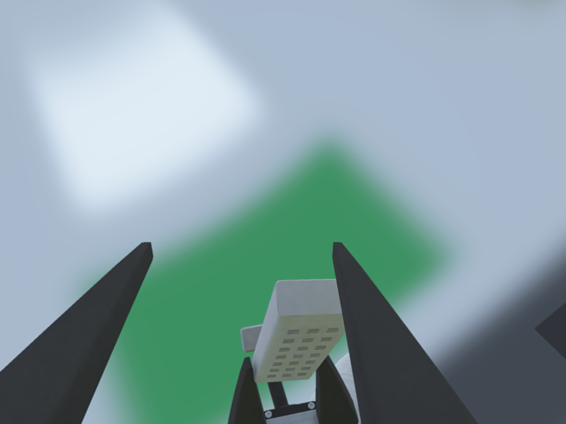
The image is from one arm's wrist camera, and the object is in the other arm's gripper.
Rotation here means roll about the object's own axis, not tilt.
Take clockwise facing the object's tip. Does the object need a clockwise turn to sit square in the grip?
no
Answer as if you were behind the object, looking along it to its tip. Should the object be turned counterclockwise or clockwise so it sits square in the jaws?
clockwise
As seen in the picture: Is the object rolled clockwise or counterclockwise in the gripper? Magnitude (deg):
clockwise, 5°
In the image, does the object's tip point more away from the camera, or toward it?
toward
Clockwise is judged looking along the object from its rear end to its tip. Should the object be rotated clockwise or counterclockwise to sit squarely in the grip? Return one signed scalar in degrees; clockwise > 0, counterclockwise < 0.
5
